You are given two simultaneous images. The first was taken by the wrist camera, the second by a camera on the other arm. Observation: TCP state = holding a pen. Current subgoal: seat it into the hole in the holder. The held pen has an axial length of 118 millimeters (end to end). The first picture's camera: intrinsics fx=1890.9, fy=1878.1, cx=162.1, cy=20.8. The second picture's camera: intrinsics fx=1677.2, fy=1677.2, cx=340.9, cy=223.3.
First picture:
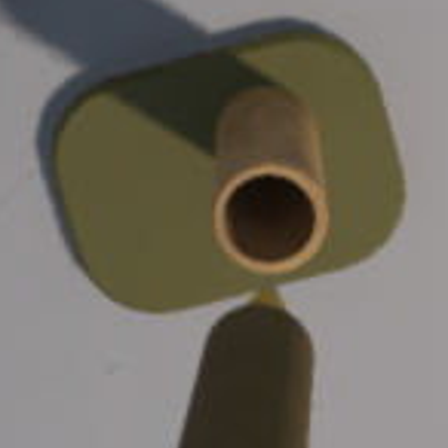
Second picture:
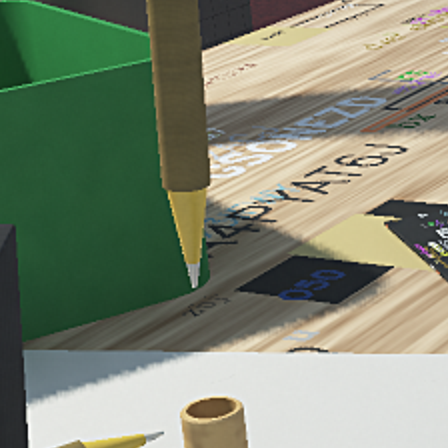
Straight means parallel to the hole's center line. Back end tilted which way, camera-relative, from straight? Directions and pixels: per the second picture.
Toward the camera.

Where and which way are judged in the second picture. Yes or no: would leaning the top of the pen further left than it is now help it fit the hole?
yes

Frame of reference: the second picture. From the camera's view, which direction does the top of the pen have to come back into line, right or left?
Left

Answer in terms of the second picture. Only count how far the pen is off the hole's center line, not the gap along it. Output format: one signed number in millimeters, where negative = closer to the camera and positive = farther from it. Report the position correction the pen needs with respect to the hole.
1.6
